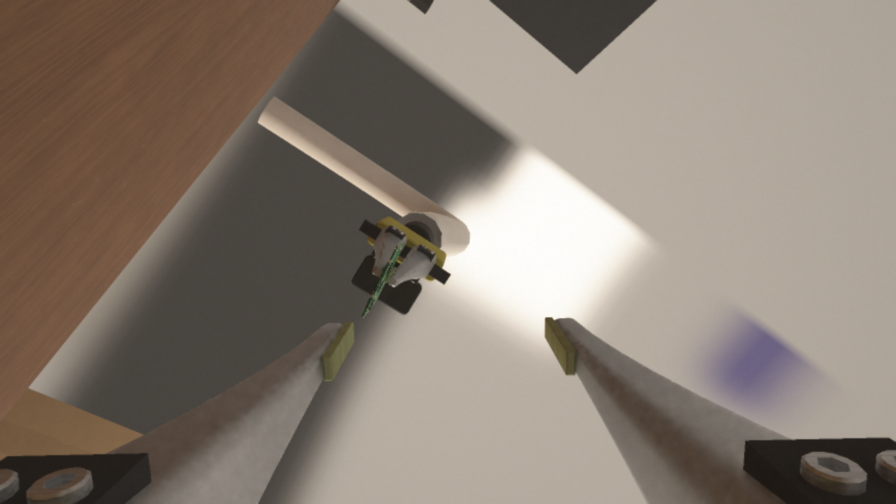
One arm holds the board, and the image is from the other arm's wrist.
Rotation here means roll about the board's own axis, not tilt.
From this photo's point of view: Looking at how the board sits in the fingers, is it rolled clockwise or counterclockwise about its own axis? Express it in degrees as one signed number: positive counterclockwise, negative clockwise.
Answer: 6.2

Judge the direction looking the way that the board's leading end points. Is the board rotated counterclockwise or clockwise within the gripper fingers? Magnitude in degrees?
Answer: clockwise, 6.2°

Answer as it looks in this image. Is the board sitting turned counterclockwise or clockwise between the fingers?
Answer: counterclockwise
